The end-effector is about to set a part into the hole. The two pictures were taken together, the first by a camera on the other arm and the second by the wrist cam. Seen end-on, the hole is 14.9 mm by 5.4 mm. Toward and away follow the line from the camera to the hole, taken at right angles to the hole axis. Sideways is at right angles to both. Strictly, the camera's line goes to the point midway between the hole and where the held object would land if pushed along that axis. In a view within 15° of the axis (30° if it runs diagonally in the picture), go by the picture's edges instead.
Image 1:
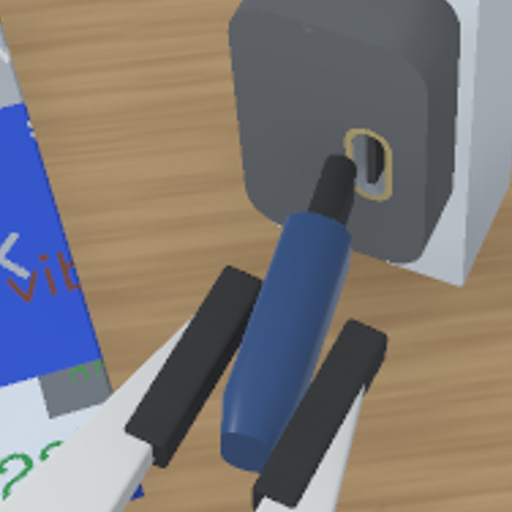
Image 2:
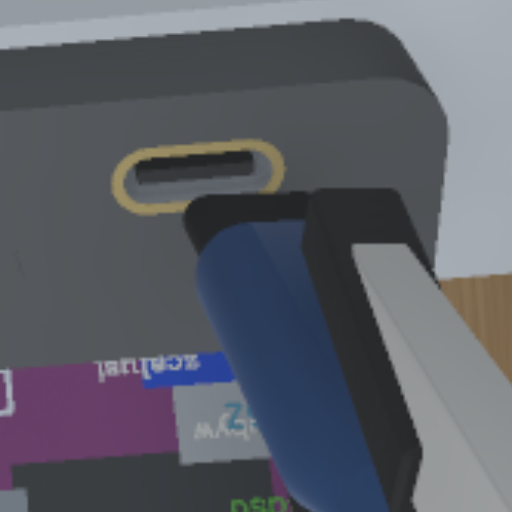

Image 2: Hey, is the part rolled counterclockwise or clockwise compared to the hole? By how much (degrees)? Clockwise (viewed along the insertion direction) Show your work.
Across its tip, its midline runs from [183, 217] to [323, 212]
Matched to the hole, that would run from [182, 222] to [324, 207]
So it's rolled about 5° clockwise
Answer: clockwise, 5°
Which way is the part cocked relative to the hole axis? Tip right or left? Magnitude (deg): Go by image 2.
left, 4°
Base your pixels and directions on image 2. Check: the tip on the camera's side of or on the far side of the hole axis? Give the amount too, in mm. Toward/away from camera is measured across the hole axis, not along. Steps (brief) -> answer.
Image 2: tip at [253, 214], hole at [197, 177]
Image 1: tip at [340, 180], hole at [368, 165]
Let g be the gap along the axis, d the offset away from image 2's camera, and s the offset to the right in image 2
s ≈ 3.8 mm
In image 2 it looks 5.4 mm out along the axis: 0.55 g + 0.84 d - 0.02 s = 5.4
In image 1 it looks 4.2 mm out along the axis: 0.83 g + 0.32 d + 0.46 s = 4.2
Solving: g = 0.6 mm, d = 6.1 mm
Answer: far side, 6.1 mm
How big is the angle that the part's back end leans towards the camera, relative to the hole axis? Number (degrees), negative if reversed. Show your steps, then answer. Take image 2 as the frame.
If it were straight, the part would be seen about 35° from end-on
It's seen about 29° from end-on
Its back end leans 35 - 29 = 6° towards the camera, so its tip points away from the camera
Answer: 6
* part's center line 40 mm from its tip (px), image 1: [264, 398]
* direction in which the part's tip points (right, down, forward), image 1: [0.26, -0.83, 0.50]
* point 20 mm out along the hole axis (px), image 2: [238, 292]
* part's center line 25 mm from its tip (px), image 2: [324, 337]
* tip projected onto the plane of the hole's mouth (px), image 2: [252, 211]
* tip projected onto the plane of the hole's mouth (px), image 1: [341, 177]
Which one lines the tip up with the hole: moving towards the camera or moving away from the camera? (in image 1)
towards
